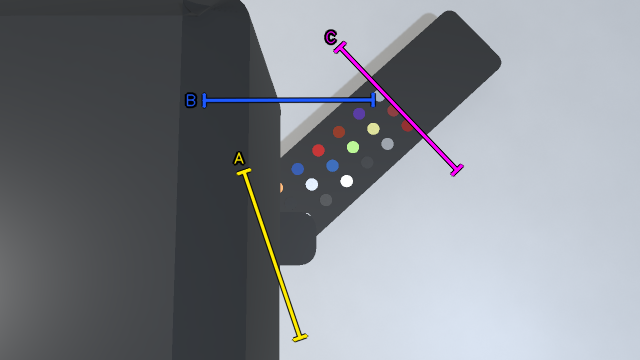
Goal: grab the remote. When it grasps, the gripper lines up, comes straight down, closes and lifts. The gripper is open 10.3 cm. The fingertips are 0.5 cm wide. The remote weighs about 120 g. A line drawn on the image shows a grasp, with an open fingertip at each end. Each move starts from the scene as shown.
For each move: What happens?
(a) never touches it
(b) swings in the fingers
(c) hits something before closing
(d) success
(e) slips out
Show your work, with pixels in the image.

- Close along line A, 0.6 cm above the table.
Open fingertips: (243, 171) and (300, 337)
Way in: clear.
The fingers overlap it by 1.3 cm from their tips.
They meet a corner or a slope.
That's too steep for friction to hold.
Answer: e

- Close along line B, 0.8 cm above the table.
Open fingertips: (204, 100) and (373, 99)
Way in: a finger hits the remote at (376, 91).
Answer: c
